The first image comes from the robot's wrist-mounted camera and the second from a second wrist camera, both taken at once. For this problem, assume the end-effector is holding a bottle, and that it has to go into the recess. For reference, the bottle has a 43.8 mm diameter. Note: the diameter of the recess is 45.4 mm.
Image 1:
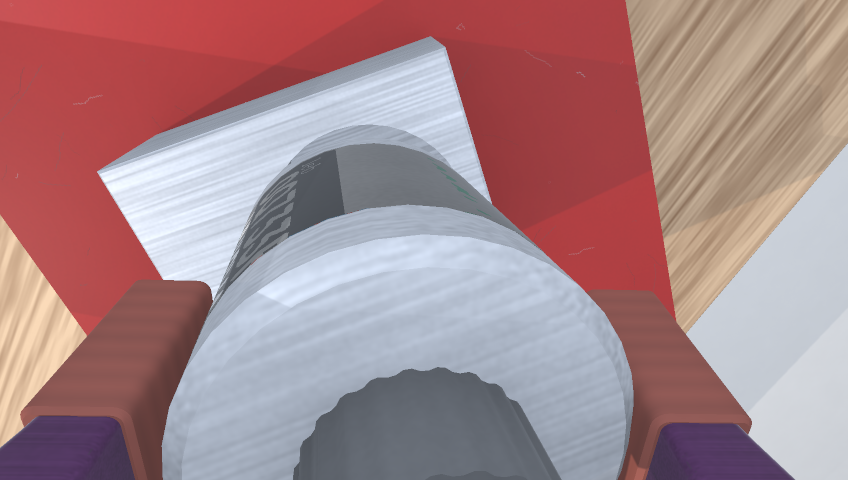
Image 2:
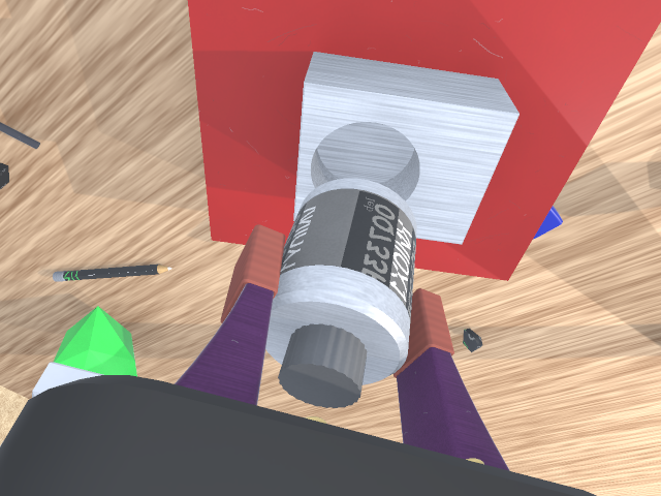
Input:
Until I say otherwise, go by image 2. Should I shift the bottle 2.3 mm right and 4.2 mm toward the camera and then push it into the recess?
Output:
Not yet. Tilt the bottle's rear end 7° right, pivoting on its leading end. Then make that move, and guide it straight in.
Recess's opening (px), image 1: (370, 221)
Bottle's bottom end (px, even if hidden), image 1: (369, 257)
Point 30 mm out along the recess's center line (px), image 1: (369, 282)
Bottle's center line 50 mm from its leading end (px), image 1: (411, 443)
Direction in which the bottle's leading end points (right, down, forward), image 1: [-0.18, -0.33, 0.93]
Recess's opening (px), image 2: (364, 173)
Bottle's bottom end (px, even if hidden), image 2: (357, 225)
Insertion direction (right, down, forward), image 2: [0.07, -0.67, 0.74]
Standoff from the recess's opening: 29.3 mm
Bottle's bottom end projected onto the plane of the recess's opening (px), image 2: (358, 181)
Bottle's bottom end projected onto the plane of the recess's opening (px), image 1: (371, 202)

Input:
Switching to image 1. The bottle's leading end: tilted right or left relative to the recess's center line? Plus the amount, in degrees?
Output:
Left, 5°

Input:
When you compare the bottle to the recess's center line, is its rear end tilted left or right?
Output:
Right
